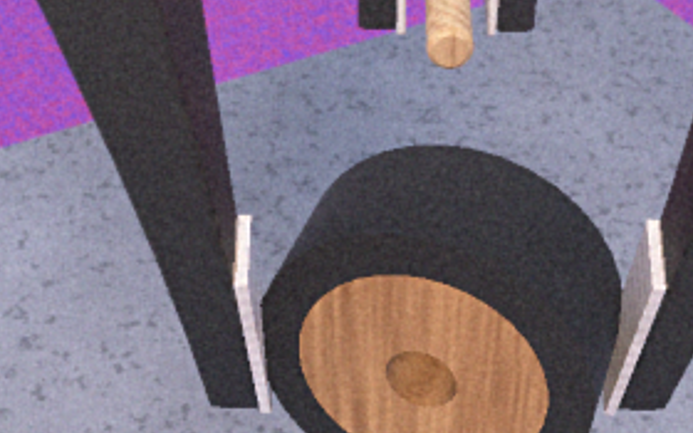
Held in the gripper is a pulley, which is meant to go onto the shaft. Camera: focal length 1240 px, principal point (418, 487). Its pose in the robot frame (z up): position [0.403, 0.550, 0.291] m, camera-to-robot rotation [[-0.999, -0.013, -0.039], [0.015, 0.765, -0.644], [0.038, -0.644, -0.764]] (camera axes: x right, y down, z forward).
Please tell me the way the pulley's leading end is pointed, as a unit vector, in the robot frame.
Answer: [-0.30, -0.95, -0.01]
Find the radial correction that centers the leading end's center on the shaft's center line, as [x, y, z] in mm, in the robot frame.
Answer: [-0.1, 0.0, 1.6]
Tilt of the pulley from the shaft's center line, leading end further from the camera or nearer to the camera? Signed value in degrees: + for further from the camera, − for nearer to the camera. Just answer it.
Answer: 2
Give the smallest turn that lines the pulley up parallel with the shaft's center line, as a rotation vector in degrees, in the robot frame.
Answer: [0, 0, 18]
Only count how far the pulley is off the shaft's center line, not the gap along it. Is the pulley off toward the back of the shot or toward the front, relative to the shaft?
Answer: Toward the back
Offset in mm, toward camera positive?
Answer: -1.6 mm
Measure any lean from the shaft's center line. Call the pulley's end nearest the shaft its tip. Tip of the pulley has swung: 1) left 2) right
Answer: 2
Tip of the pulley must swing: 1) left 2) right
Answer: 1
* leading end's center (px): (462, 284)
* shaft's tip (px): (450, 51)
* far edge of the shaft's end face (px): (451, 66)
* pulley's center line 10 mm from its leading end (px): (439, 336)
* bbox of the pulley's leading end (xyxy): [309, 141, 624, 404]
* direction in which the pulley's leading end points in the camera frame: [0.29, -0.72, 0.63]
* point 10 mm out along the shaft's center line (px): (452, 89)
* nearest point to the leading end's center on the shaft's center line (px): (463, 274)
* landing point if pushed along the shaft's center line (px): (449, 61)
